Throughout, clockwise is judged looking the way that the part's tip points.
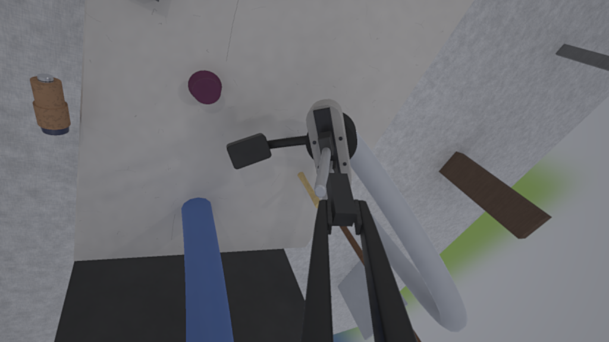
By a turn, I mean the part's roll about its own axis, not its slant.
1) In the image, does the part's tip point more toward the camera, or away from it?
Away
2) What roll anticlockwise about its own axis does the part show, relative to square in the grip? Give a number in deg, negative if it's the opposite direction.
-7
